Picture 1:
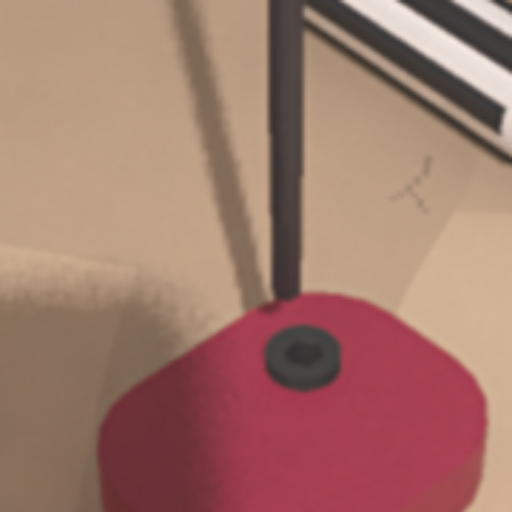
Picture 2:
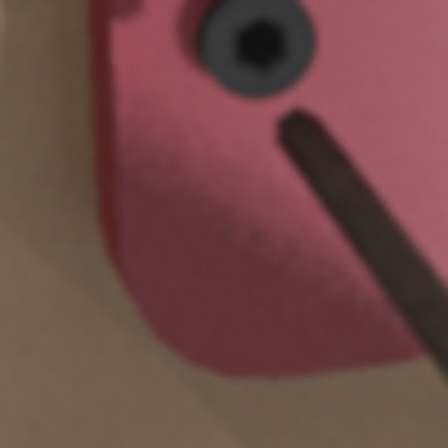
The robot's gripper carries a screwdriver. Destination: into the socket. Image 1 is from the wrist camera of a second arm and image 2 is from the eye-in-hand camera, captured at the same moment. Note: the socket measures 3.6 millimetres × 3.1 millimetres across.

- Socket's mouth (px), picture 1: [303, 351]
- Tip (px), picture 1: [285, 292]
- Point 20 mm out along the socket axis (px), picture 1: [304, 193]
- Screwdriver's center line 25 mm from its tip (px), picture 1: [286, 78]
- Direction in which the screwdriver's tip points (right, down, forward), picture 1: [0.07, 0.75, 0.66]
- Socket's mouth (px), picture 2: [260, 45]
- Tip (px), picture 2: [296, 128]
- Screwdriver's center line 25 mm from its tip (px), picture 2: [418, 293]
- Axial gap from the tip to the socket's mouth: 9.0 mm
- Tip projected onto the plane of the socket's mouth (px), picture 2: [258, 77]
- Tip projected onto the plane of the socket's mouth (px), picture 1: [285, 360]

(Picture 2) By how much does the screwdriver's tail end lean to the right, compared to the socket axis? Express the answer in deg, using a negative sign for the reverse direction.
0

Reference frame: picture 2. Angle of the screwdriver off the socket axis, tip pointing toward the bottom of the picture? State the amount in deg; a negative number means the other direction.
0

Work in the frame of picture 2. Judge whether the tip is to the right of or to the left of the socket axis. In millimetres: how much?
Left, 0.1 mm

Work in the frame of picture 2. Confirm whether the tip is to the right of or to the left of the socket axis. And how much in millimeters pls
Left, 0.1 mm

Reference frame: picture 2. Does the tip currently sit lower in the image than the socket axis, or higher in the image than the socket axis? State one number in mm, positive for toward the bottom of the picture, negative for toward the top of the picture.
2.1

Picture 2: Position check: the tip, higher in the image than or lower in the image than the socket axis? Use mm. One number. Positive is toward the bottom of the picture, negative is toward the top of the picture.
2.1

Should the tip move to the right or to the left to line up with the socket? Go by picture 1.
Right

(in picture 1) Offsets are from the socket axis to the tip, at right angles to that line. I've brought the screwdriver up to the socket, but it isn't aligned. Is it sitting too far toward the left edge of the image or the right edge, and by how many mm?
The left edge, 1.7 mm
